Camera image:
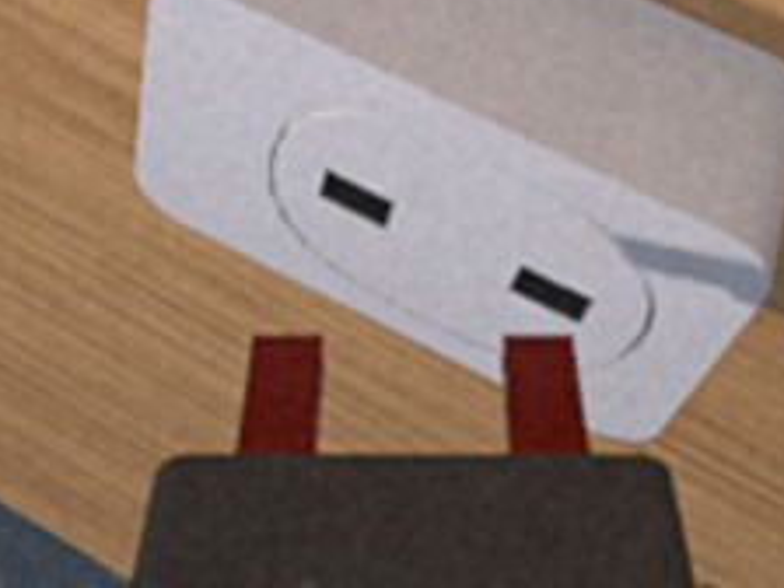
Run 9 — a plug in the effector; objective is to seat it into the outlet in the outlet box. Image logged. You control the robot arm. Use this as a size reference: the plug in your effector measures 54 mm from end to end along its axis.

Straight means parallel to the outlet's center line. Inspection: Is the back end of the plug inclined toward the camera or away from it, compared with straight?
The back end is inclined 24° toward the camera.
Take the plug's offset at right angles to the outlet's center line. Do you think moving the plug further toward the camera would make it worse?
Yes
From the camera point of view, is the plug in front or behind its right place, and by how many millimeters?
In front, 10 mm
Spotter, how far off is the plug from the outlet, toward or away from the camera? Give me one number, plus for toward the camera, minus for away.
+10 mm
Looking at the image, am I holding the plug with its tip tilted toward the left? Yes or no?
Yes
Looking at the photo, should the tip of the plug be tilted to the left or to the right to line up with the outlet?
To the right.
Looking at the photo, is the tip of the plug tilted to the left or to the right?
To the left.
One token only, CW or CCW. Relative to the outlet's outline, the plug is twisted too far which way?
CCW
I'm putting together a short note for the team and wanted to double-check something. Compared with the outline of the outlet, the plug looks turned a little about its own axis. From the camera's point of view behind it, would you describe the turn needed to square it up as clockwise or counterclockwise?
Clockwise
